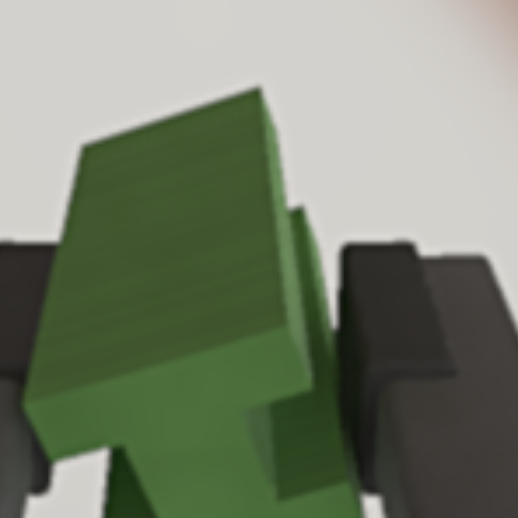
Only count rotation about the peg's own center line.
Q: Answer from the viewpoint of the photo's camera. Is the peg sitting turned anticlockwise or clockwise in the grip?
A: anticlockwise
